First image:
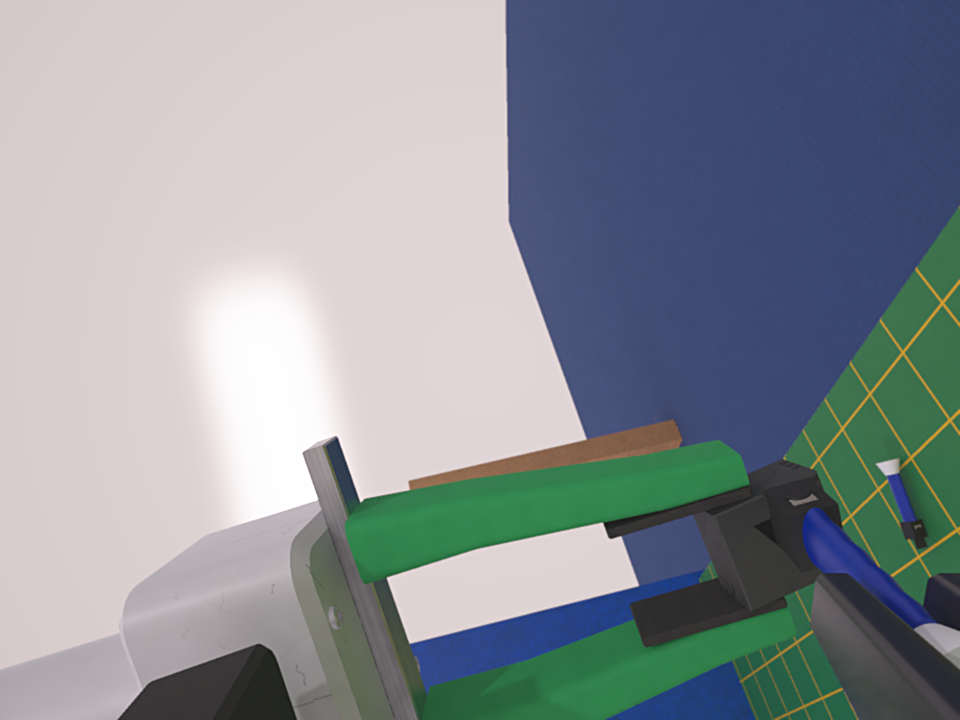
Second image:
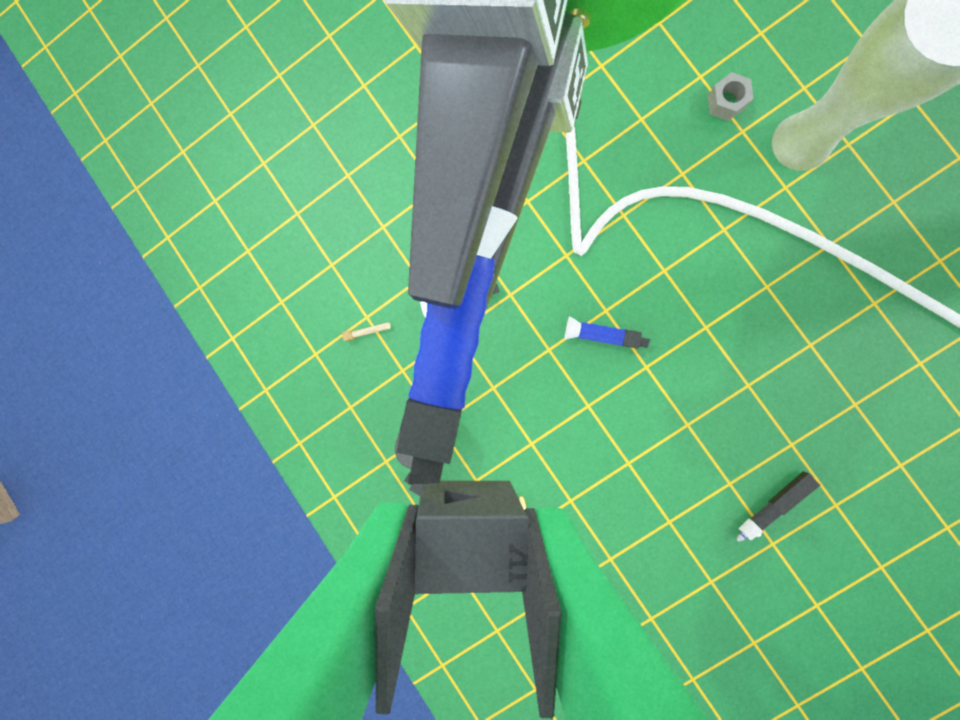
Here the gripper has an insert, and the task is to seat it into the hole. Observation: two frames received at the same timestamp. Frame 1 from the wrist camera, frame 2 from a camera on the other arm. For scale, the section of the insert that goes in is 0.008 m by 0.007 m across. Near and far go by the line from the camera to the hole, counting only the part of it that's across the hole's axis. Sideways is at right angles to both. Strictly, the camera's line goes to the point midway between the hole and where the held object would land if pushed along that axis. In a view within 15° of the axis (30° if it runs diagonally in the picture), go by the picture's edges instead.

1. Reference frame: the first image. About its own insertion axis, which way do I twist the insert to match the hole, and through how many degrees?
Counterclockwise, through 5 degrees.
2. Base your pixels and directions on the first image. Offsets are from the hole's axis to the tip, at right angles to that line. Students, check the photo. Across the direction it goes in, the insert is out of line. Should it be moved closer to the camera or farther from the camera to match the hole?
Farther
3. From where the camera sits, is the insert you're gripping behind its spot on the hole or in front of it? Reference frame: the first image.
In front
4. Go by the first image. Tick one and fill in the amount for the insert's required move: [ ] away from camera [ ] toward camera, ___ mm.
Away from camera, 5.7 mm
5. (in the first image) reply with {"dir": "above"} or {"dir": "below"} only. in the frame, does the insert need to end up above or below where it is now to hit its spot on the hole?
{"dir": "below"}
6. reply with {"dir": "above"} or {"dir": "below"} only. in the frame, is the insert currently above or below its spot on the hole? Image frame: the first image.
{"dir": "above"}
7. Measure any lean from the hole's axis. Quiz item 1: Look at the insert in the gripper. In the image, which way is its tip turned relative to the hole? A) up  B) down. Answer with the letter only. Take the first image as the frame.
A
